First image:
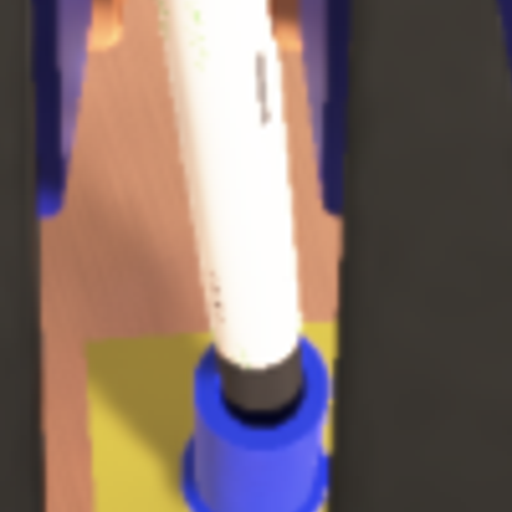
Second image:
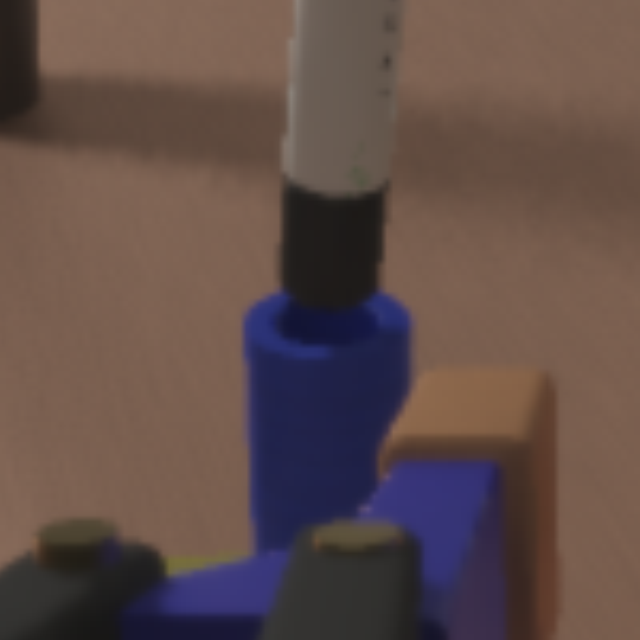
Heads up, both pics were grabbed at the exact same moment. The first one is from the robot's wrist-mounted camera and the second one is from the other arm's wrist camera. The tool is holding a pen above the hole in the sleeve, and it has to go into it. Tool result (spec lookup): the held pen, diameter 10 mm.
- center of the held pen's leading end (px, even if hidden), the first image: (261, 376)
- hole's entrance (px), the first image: (261, 386)
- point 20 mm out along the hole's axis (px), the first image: (266, 330)
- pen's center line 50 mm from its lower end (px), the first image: (234, 162)
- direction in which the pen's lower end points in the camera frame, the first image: [0.08, 0.67, 0.74]
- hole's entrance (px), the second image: (327, 320)
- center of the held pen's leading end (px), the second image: (328, 289)
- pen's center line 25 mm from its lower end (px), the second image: (346, 58)
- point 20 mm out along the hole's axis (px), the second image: (326, 129)
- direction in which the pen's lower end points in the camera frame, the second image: [-0.15, 0.80, 0.57]
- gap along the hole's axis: 3.4 mm
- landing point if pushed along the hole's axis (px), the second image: (329, 321)
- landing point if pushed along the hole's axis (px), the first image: (260, 385)
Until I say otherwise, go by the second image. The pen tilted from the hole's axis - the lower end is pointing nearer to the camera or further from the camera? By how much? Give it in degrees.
further, 7°
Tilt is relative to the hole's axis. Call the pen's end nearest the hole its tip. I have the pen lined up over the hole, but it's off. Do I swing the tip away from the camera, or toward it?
Toward the camera.
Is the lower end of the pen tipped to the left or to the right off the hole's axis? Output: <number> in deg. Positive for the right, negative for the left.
-4
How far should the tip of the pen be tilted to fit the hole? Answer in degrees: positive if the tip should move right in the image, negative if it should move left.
+4°
